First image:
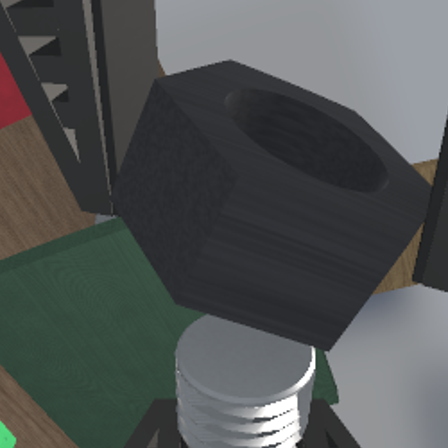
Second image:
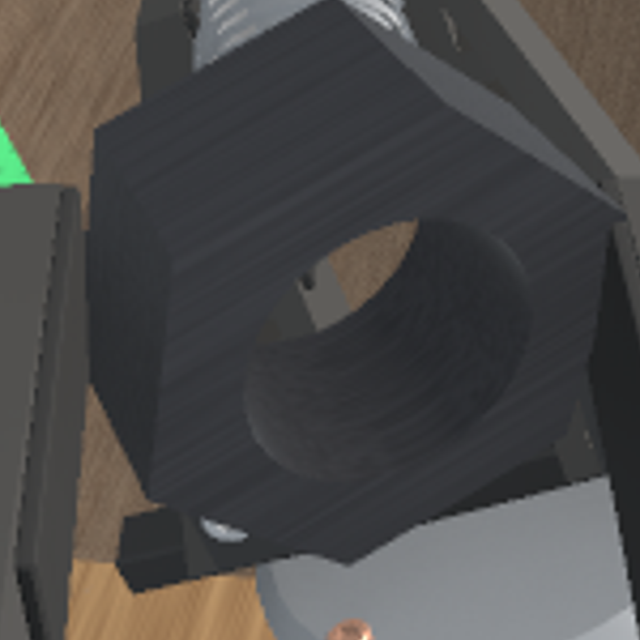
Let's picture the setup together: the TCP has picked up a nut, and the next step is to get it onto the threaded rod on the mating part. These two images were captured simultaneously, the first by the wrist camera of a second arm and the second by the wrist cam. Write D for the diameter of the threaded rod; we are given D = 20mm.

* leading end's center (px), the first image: (248, 245)
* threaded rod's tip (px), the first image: (246, 349)
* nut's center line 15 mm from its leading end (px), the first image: (301, 149)
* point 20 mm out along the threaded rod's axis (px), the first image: (253, 225)
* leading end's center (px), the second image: (294, 225)
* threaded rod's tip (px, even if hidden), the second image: (309, 151)
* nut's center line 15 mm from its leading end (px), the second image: (380, 340)
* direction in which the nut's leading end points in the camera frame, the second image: [-0.35, -0.52, 0.78]
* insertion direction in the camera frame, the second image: [0.00, -0.66, 0.75]
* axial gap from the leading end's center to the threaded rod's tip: 14.2 mm
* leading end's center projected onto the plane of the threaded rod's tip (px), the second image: (290, 112)
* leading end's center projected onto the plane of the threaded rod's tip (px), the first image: (244, 328)
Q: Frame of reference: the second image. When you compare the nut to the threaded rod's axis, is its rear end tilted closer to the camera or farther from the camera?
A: closer
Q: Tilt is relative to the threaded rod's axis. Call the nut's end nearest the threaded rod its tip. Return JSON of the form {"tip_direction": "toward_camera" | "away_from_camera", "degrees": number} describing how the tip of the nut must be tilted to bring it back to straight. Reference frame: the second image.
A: {"tip_direction": "toward_camera", "degrees": 6}
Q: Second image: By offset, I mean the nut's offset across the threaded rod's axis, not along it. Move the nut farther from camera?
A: Yes
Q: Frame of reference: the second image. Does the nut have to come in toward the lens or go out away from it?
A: out
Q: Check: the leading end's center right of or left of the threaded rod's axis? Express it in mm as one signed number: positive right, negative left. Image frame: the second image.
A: -1.4
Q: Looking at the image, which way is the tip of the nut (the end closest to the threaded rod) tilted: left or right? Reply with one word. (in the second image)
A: left
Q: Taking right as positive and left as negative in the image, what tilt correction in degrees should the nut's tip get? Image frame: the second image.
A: 21°
